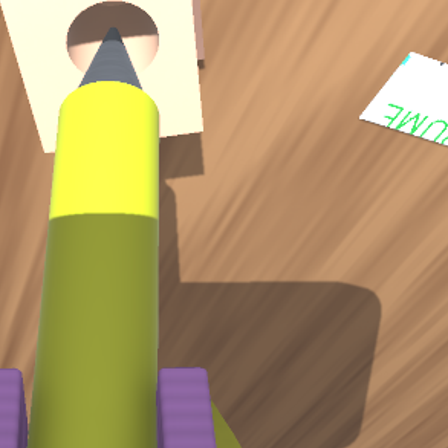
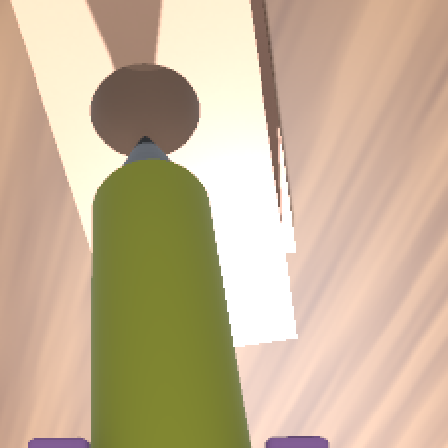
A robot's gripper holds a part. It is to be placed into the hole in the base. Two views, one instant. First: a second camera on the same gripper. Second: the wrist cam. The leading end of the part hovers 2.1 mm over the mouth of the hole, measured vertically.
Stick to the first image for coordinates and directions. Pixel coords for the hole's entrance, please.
[112, 42]
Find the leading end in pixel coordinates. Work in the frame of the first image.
[113, 30]
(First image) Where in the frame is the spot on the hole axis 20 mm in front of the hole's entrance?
[113, 110]
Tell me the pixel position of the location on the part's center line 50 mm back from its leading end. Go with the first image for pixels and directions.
[101, 255]
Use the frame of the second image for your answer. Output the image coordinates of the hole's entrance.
[145, 112]
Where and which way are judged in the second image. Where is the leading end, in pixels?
[145, 141]
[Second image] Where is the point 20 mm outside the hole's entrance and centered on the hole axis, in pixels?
[145, 189]
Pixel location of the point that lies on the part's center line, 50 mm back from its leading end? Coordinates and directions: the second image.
[160, 331]
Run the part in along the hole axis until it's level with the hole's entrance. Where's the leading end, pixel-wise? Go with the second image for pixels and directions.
[145, 133]
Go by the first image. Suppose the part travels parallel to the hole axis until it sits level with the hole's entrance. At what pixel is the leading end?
[113, 24]
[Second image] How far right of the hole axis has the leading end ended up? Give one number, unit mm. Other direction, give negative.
0
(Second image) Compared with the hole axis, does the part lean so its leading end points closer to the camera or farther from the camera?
farther
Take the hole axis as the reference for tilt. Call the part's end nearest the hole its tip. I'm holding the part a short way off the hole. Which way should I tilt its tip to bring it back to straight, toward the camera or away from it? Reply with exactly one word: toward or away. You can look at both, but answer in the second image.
toward
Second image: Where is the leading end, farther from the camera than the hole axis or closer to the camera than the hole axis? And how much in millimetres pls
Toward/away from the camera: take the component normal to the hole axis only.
farther, 4 mm
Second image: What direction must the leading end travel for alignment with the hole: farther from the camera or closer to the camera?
closer
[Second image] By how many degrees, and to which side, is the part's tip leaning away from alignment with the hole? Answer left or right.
2 degrees, left
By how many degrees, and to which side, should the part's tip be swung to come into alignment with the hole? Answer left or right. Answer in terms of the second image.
2 degrees, right
